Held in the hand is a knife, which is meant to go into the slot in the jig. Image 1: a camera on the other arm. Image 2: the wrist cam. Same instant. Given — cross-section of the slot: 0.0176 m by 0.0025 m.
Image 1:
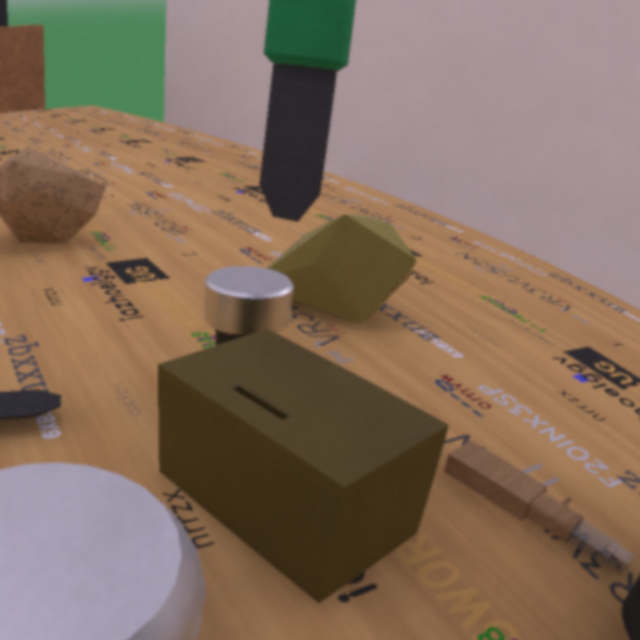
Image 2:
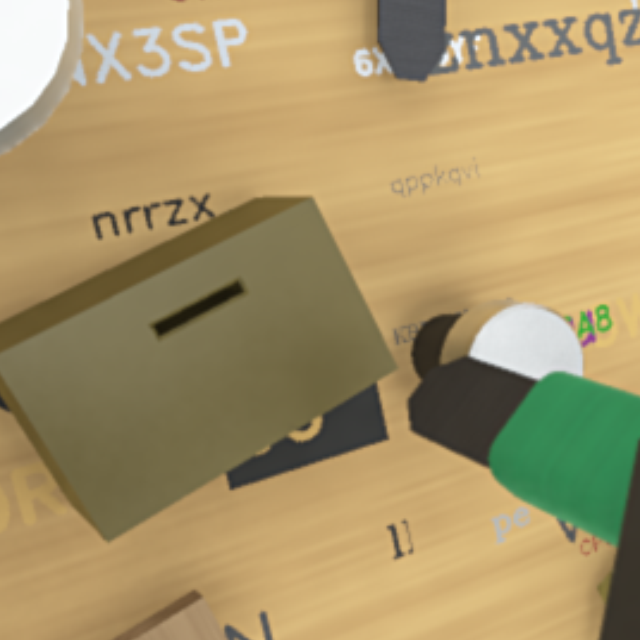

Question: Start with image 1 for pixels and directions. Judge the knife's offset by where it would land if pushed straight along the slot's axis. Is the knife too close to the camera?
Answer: No.

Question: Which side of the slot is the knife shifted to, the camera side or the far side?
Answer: The far side, 30 mm.

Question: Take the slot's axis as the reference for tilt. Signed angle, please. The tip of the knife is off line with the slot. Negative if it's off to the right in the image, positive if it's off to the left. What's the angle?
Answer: 3°

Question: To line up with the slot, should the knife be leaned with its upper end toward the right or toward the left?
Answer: Its upper end should be leaned toward the left.

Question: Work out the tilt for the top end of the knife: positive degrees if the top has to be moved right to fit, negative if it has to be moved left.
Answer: -3°

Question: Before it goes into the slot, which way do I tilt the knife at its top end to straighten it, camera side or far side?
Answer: Camera side

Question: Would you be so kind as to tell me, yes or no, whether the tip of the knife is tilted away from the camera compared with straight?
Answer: No

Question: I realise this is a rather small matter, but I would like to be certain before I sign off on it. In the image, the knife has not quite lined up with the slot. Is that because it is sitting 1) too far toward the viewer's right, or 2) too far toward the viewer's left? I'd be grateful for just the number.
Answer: 1

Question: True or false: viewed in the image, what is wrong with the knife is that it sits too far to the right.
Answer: True

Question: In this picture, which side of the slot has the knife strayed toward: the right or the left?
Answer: It has strayed toward the right.
